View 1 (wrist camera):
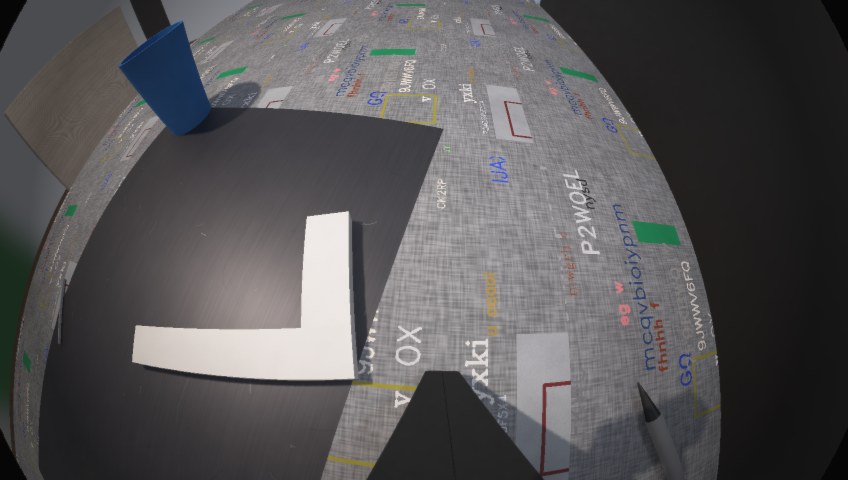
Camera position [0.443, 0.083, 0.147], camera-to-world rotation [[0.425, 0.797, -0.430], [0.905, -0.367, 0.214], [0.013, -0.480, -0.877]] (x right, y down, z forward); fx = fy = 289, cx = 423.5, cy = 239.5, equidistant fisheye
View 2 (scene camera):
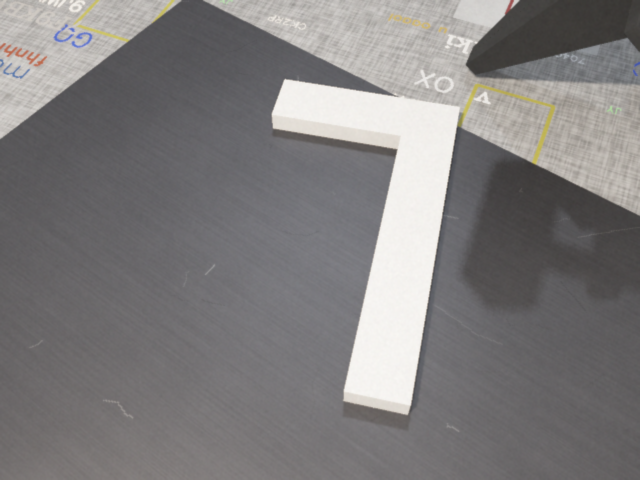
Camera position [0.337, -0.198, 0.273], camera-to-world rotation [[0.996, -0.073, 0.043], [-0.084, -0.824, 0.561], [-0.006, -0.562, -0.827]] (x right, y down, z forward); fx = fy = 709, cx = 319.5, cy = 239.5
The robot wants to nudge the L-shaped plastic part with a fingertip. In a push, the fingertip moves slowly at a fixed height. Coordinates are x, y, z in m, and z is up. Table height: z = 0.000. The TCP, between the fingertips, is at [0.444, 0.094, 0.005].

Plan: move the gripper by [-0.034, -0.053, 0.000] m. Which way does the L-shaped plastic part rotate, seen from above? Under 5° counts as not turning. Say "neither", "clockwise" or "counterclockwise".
neither

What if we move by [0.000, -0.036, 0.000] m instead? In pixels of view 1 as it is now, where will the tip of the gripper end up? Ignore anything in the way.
[371, 405]

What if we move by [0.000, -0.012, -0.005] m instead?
[417, 386]

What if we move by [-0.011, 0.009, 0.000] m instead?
[448, 347]
